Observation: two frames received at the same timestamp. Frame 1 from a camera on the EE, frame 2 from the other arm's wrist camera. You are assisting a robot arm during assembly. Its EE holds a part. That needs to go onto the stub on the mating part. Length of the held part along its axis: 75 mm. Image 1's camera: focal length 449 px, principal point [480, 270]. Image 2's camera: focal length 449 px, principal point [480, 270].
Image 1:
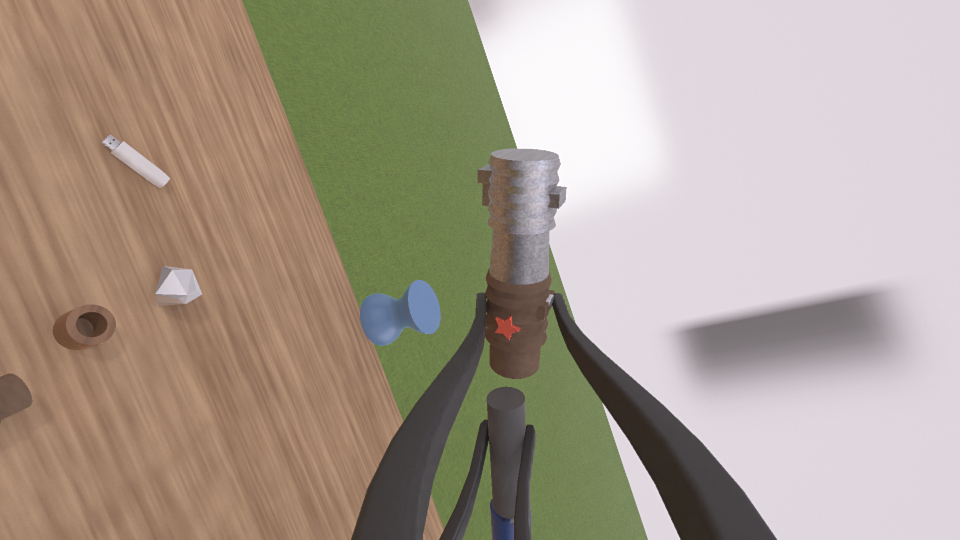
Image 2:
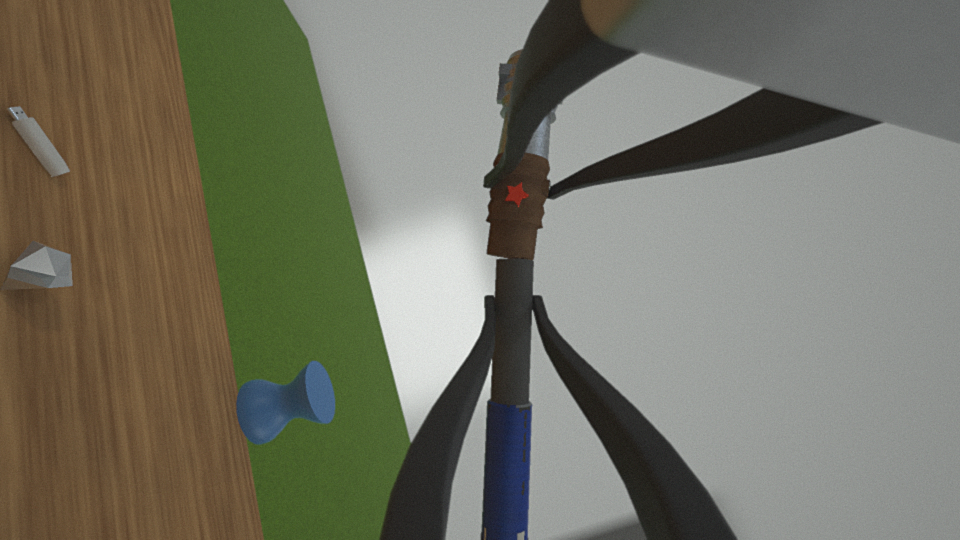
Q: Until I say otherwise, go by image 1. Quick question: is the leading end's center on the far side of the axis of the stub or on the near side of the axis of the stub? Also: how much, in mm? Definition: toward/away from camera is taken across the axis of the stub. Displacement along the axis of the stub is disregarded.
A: 16 mm to the far side
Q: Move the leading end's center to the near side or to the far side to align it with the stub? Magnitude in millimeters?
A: 16 mm to the near side
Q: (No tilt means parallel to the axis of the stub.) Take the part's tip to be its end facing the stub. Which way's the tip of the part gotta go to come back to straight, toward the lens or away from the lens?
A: Toward
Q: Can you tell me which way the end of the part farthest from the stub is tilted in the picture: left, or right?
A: Right
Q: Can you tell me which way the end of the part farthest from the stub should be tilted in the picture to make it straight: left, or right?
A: Left
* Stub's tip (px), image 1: [505, 398]
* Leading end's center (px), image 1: [514, 363]
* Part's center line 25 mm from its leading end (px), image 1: [517, 303]
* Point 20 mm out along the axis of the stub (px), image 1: [503, 345]
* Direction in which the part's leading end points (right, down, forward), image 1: [-0.01, 0.91, 0.42]
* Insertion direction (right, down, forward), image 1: [0.05, 0.94, 0.35]
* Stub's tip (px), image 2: [514, 260]
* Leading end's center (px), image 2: [509, 257]
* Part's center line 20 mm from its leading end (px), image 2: [516, 204]
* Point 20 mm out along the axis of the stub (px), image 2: [517, 202]
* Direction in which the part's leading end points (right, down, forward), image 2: [-0.13, 0.99, -0.02]
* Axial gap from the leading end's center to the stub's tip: 3 mm
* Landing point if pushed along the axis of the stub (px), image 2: [509, 265]
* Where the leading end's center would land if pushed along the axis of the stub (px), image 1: [514, 370]
